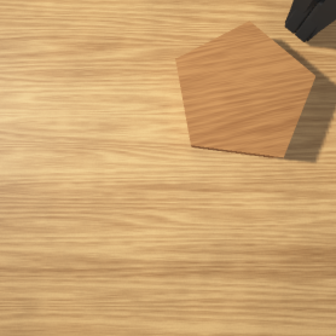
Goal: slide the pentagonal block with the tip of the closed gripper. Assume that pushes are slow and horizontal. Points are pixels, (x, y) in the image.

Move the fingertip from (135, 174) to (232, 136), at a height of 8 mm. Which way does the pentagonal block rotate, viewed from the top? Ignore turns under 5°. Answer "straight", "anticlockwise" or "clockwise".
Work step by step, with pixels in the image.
In the image, it goes mostly right.
The center of mass is at (240, 94).
The push's line passes below the center of mass.
Pushing right, below the center of mass, turns it counterclockwise.
Answer: anticlockwise
